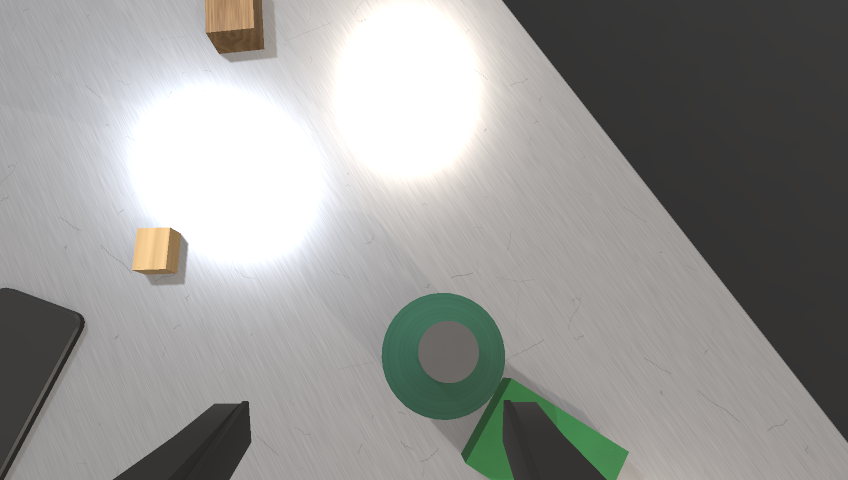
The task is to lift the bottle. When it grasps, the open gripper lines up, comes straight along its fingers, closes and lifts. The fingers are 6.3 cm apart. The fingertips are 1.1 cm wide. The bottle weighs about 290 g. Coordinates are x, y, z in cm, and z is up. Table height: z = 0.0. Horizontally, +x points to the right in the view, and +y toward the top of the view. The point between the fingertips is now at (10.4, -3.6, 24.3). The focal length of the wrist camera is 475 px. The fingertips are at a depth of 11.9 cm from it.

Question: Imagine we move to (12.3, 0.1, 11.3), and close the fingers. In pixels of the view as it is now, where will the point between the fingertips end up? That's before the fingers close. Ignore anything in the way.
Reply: (435, 321)

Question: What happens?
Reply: It's held firmly, and lifts cleanly.

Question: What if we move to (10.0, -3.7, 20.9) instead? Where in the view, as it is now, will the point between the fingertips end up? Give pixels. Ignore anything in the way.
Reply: (373, 412)

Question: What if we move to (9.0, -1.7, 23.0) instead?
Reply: (335, 344)
